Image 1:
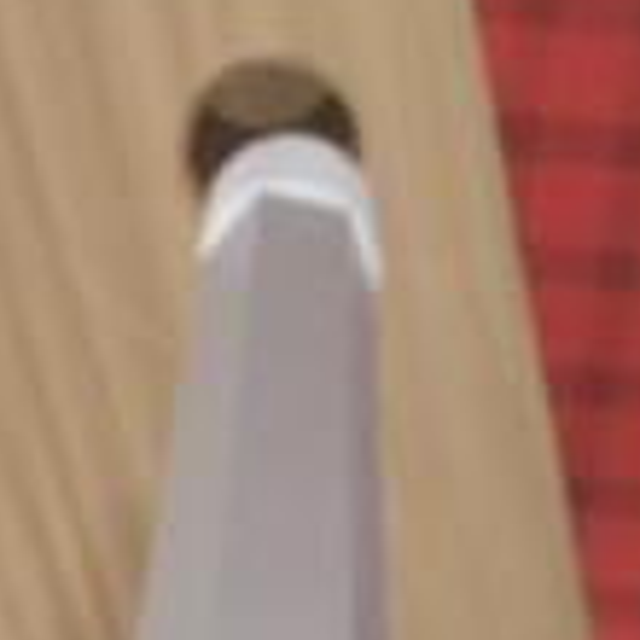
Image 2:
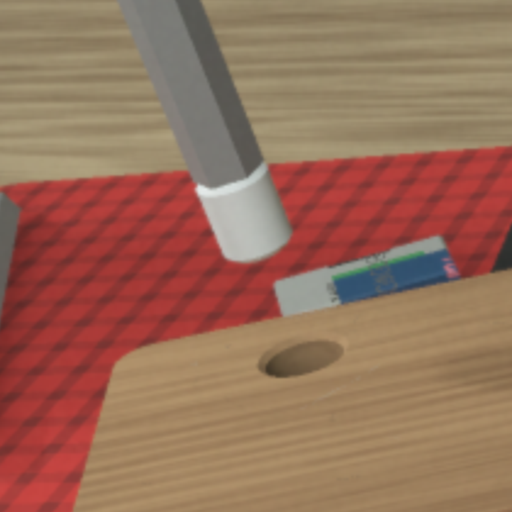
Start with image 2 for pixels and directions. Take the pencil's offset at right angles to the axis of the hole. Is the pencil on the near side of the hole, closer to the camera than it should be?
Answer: No

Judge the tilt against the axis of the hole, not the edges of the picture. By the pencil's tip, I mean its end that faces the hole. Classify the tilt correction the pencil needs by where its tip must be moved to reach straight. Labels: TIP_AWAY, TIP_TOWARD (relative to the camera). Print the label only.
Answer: TIP_TOWARD

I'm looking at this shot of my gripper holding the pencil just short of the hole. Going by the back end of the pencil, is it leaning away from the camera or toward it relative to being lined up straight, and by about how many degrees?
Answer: Toward the camera, 1.5°

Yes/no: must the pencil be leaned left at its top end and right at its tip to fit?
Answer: no

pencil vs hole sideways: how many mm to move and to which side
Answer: 1.3 mm, right

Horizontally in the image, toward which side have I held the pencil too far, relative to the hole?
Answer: The left.

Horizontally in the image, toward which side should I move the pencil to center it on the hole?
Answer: The right.
